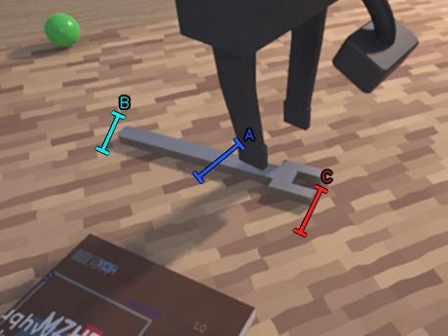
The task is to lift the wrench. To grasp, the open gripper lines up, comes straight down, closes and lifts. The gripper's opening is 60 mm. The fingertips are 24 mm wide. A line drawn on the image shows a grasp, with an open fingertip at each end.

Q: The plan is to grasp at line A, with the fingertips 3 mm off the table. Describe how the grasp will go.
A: It's held firmly, and lifts cleanly.
